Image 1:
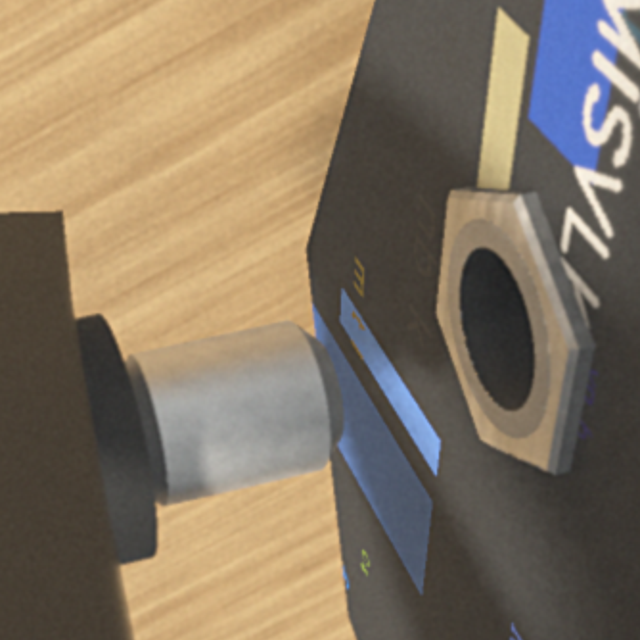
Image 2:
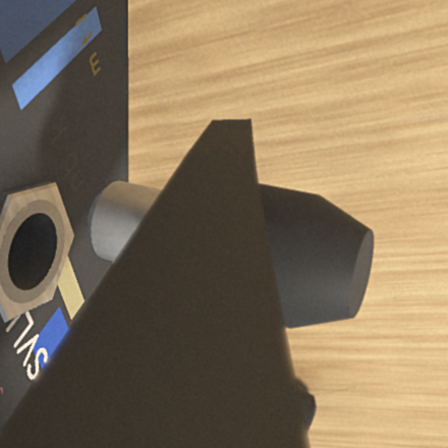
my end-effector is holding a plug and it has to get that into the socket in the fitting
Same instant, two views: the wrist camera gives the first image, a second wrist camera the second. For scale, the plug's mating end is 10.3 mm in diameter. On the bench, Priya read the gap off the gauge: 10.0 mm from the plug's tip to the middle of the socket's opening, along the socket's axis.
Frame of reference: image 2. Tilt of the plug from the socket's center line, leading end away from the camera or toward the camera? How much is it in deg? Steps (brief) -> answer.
If it were straight, the plug would be seen about 60° from end-on
It's seen about 60° from end-on
Its back end leans 60 - 60 = 0°
Final answer: 0 degrees

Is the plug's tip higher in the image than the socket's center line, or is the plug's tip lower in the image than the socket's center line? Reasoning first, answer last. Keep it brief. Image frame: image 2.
Leading end at (102, 217), socket at (33, 251)
Gap along the axis ≈ 10.0 mm
Pushed straight in, it lands at (37, 203)
Its miss has a component of 47.8 px up in the image
Scale that way ≈ 7.46 px/mm
Offset = 47.8 / 7.46 = 6.4 mm
Final answer: higher

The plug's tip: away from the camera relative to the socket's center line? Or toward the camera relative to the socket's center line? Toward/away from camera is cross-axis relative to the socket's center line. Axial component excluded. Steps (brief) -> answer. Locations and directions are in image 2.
Image 2: leading end at (102, 217), socket at (33, 251)
Image 1: leading end at (324, 390), socket at (495, 329)
Let g be the gap along the axis, d the offset away from image 2's camera, and s the offset downward in image 2
s ≈ -6.4 mm
In image 2 it looks 7.2 mm out along the axis: 0.83 g + 0.56 d + 0.02 s = 7.2
In image 1 it looks 1.5 mm across the axis (down is positive): -1.0 d + 0.04 s = 1.5
Solving: g = 10.0 mm, d = -1.8 mm
Final answer: toward
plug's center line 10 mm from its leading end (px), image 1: (182, 422)
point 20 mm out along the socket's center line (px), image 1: (196, 395)
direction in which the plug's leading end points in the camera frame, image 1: [0.96, -0.21, 0.15]
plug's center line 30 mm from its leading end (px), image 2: (322, 265)
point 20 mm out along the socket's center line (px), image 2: (165, 283)
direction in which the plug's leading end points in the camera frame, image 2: [-0.94, -0.19, 0.28]
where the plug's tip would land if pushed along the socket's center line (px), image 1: (462, 359)

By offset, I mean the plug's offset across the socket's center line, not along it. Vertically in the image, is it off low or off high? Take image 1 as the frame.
Low

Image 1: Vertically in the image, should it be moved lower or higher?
Higher

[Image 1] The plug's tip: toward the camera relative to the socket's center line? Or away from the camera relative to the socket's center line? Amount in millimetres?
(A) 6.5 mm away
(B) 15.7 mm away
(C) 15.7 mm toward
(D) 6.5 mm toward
A
